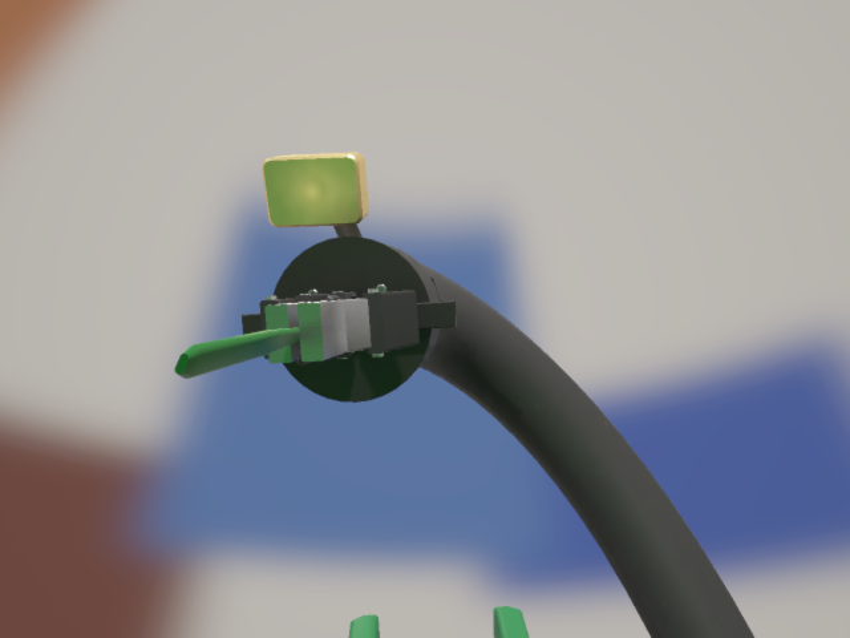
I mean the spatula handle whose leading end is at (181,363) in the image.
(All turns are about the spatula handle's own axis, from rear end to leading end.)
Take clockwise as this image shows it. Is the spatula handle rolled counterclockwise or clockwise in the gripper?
clockwise
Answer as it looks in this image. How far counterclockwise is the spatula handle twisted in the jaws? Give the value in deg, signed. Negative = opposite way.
-30
